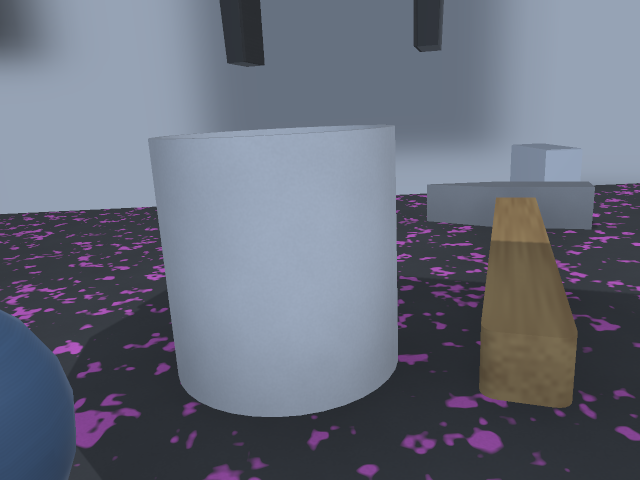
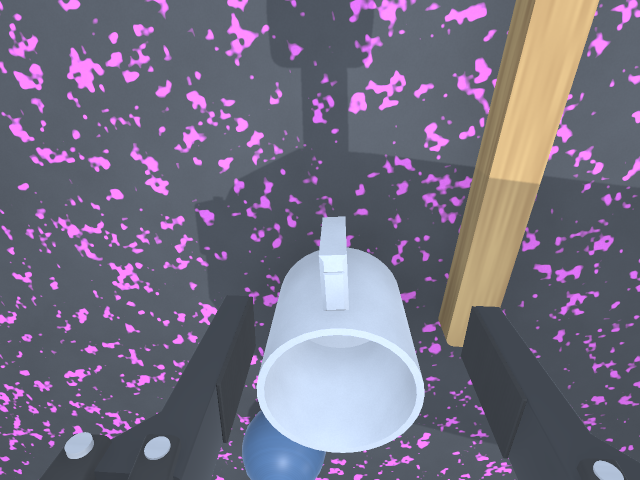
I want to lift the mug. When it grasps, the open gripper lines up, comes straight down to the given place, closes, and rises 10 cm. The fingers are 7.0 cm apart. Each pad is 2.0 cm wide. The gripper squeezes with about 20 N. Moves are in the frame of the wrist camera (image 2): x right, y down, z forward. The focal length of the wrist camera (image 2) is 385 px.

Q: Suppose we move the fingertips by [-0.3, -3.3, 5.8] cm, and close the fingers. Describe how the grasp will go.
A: It's held firmly, and lifts cleanly.

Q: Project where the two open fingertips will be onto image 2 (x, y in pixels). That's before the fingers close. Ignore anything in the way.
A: [268, 229] and [414, 234]

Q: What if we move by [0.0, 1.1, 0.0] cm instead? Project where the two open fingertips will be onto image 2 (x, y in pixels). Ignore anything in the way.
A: [254, 355] and [465, 365]

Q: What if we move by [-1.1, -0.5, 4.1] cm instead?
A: [245, 290] and [405, 297]
